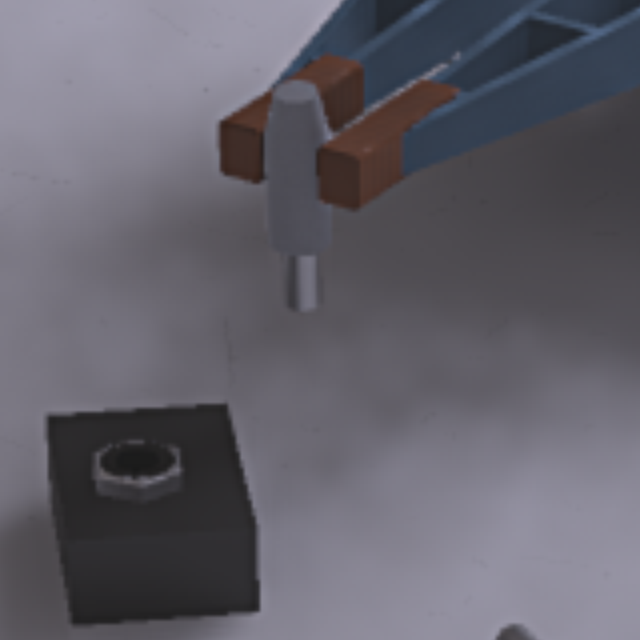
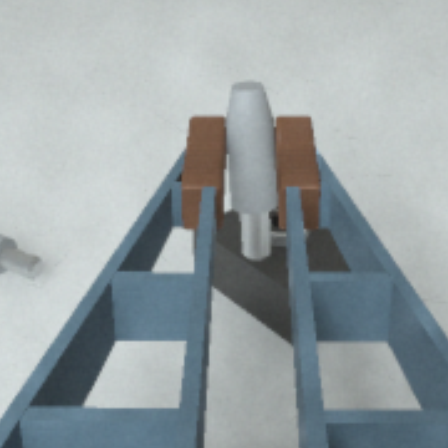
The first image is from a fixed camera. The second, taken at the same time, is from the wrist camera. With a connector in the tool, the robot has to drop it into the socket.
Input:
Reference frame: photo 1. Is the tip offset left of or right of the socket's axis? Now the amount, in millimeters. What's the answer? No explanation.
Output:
right, 23.3 mm
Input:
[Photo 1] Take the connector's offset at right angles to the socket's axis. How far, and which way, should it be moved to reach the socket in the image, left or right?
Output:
23.3 mm left
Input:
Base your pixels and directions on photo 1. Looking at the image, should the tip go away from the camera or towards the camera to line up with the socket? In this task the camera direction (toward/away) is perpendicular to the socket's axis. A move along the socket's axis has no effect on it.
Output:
towards
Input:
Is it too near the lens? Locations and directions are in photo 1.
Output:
No
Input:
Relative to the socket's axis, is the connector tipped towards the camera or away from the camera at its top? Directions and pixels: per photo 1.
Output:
towards
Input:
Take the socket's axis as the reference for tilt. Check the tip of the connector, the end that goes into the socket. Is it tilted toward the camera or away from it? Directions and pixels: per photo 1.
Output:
Away from it
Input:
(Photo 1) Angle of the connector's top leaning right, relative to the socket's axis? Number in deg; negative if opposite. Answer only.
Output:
-1
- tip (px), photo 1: (302, 305)
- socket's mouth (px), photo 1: (137, 460)
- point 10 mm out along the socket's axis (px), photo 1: (134, 395)
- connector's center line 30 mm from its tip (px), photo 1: (296, 120)
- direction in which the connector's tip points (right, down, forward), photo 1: [-0.04, 0.78, 0.62]
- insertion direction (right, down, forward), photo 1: [-0.04, 0.84, 0.53]
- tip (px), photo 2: (257, 255)
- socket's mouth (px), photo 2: (283, 221)
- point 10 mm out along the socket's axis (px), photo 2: (284, 183)
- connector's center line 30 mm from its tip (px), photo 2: (248, 109)
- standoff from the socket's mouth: 11.7 mm
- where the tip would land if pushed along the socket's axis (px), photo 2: (257, 305)
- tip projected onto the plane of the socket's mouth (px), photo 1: (303, 379)
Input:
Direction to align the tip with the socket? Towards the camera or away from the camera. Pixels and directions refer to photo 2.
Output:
away
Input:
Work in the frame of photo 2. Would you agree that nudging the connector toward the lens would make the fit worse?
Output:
Yes
